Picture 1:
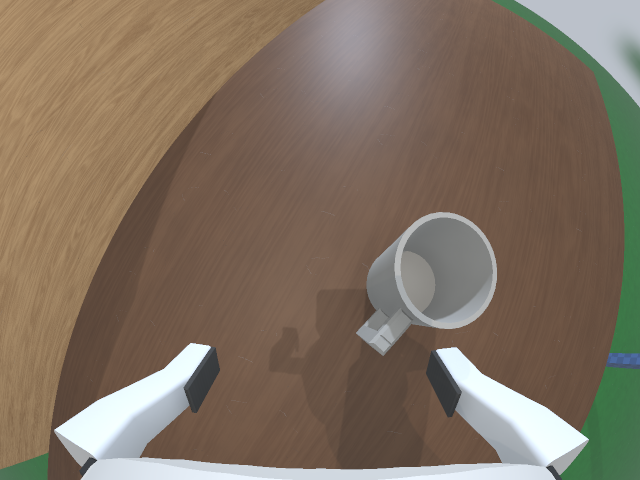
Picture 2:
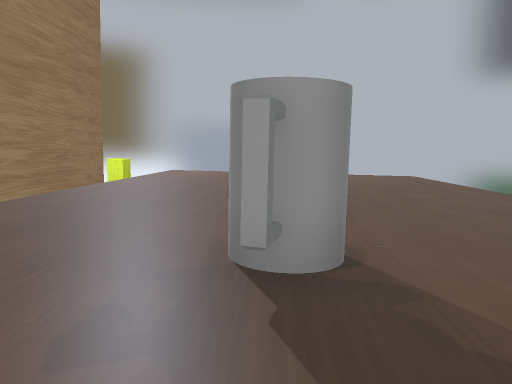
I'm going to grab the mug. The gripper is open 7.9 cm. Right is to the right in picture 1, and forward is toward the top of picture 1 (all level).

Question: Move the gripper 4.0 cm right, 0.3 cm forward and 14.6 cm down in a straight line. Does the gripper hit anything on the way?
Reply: Yes.
